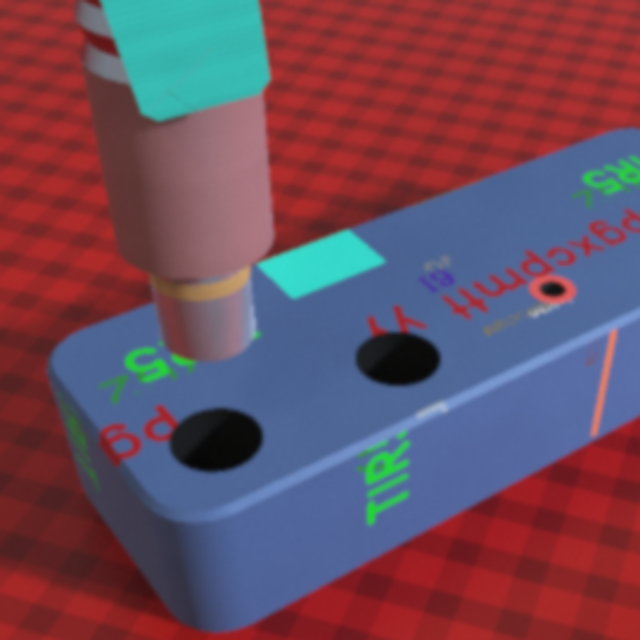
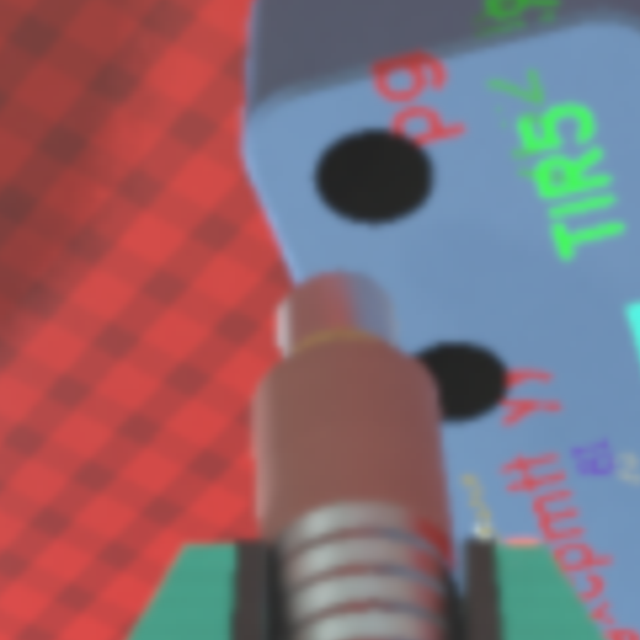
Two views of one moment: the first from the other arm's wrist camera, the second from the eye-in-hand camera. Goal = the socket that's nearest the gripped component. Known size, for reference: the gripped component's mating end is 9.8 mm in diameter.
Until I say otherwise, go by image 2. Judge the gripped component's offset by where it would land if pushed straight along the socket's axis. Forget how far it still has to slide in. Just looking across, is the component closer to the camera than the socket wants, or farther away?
farther away
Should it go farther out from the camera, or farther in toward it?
Farther in toward the camera, 0.7 mm.
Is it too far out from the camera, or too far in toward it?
Too far out from the camera, 0.7 mm.
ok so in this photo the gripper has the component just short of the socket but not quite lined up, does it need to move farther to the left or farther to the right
farther to the right
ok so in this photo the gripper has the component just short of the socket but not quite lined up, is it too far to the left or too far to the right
too far to the left
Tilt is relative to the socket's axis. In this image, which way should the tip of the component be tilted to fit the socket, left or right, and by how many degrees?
Right, 3 degrees
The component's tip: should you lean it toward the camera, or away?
away
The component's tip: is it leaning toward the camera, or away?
toward
